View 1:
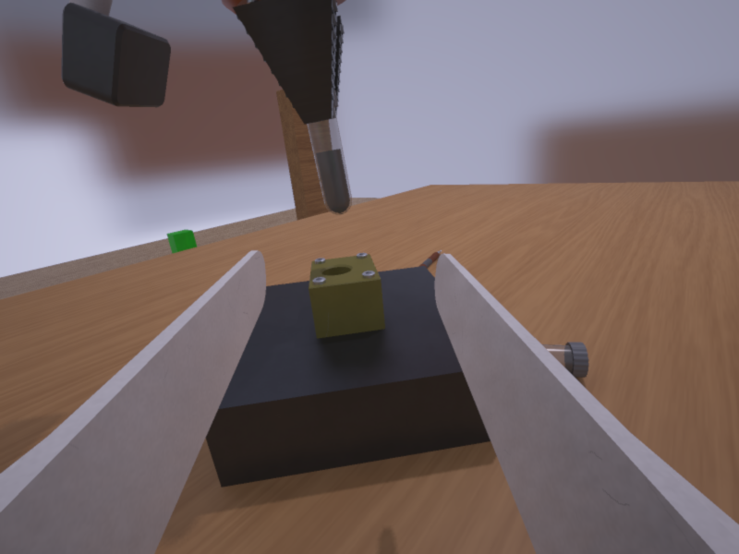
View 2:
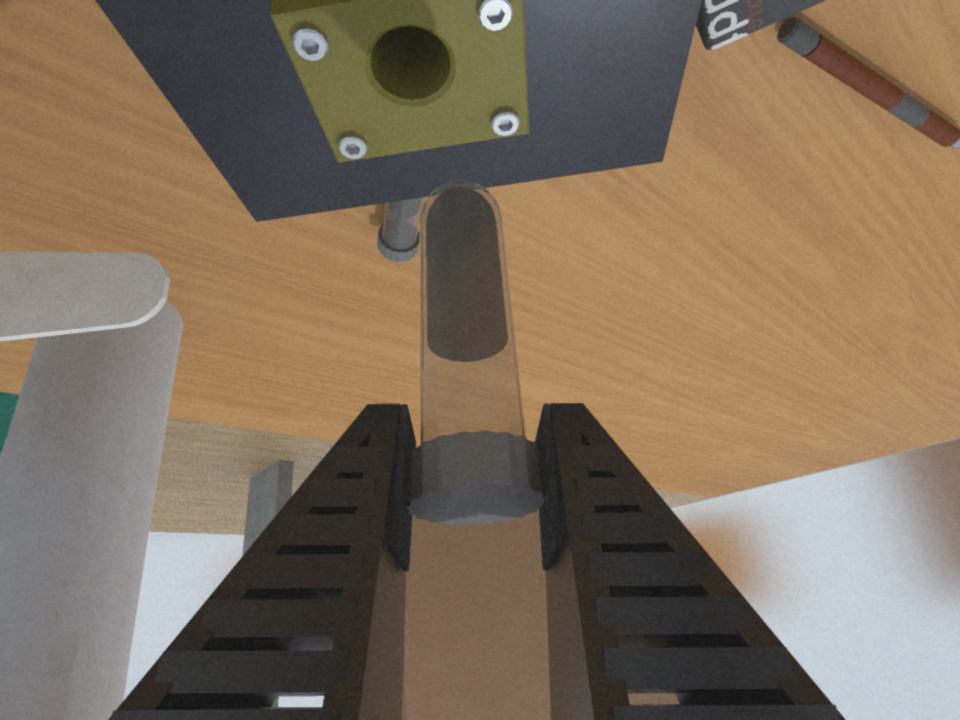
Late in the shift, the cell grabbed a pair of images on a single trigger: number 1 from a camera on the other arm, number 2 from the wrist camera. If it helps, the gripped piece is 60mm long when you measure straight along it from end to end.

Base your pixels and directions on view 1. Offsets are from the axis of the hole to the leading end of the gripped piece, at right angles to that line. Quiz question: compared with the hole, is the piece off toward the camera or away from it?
Away from it
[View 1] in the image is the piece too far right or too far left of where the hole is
too far right
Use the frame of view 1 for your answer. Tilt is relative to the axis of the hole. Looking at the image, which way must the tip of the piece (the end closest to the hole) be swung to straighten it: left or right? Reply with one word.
left
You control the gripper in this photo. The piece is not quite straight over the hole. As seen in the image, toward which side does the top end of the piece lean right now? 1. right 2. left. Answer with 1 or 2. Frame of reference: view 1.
2
